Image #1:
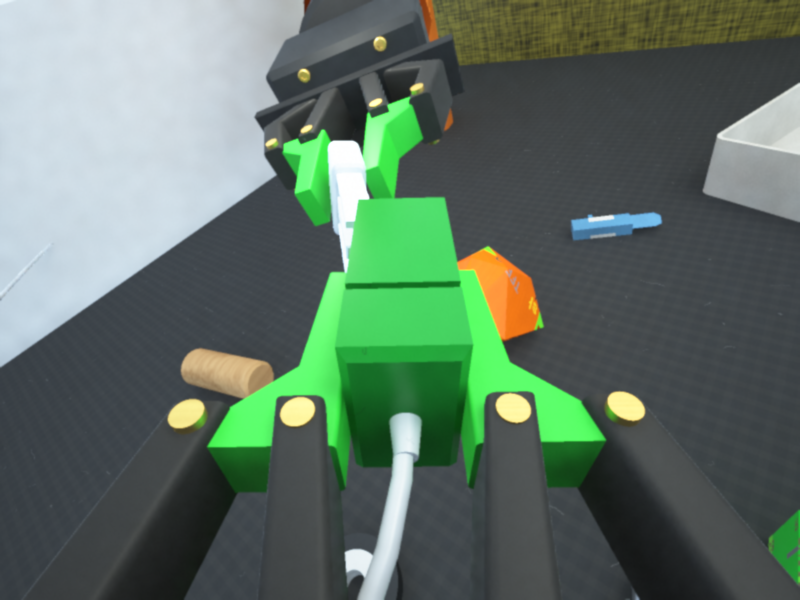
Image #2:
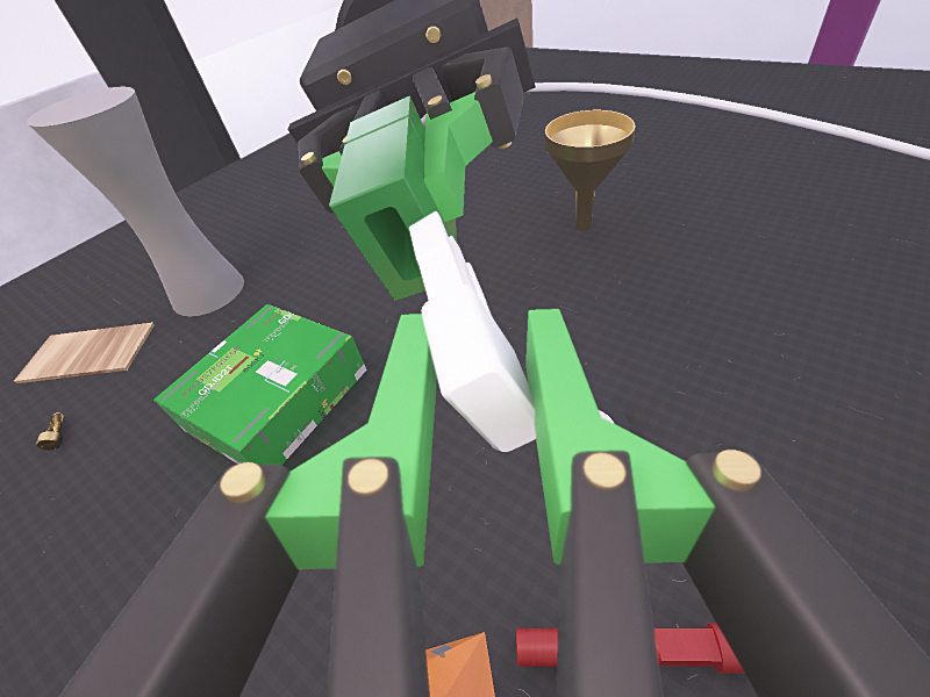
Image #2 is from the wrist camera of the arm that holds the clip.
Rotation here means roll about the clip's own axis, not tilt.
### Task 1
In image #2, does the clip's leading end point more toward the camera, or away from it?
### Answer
away
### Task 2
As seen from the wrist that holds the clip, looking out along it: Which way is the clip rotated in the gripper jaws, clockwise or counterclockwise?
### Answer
counterclockwise
